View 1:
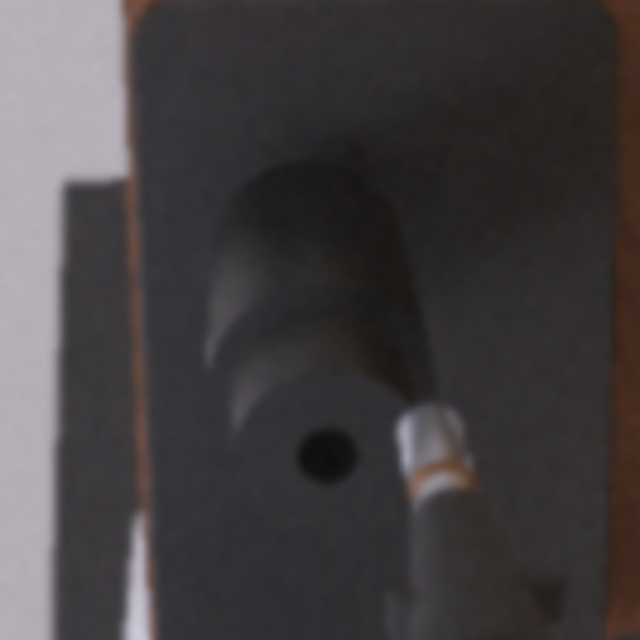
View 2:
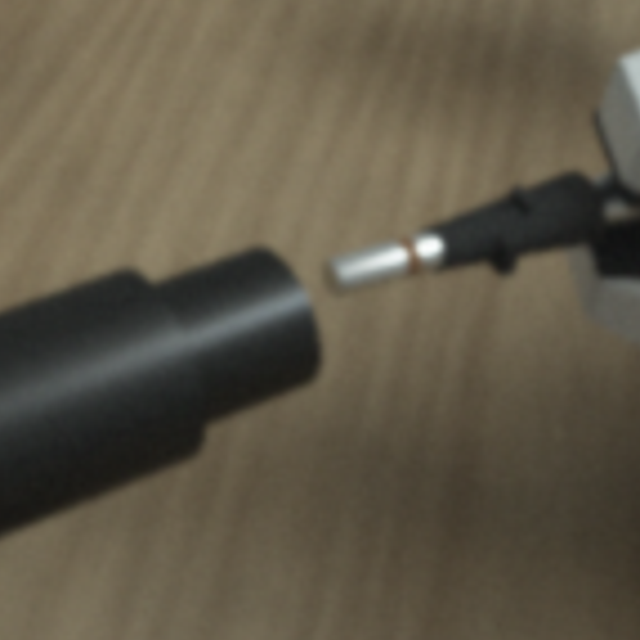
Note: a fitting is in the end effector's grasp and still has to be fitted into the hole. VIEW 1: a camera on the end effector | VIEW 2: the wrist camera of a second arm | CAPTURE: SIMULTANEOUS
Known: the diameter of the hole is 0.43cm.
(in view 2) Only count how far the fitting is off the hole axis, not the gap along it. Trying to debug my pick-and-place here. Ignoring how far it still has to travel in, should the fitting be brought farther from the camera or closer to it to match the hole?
Closer
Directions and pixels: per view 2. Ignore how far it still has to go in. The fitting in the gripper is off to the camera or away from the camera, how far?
Away from the camera, 9 mm.
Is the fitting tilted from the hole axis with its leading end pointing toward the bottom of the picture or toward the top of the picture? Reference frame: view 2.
up
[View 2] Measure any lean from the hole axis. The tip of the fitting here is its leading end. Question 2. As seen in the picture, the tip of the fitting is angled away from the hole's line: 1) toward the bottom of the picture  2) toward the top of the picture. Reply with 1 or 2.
2
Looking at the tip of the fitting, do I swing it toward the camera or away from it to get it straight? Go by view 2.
Toward
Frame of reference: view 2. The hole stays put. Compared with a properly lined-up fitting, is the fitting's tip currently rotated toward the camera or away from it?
The tip is rotated 2° away from the camera.
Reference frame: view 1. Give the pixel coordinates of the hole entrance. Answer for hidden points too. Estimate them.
(328, 456)
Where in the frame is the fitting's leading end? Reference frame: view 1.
(430, 429)
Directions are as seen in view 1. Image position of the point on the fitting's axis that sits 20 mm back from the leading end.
(468, 596)
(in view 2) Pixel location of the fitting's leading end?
(330, 278)
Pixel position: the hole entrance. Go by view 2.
(279, 315)
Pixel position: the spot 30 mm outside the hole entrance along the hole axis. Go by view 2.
(541, 215)
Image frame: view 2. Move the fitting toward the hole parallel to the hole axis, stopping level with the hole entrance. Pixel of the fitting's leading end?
(237, 314)
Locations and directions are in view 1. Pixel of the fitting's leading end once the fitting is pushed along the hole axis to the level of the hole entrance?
(416, 368)
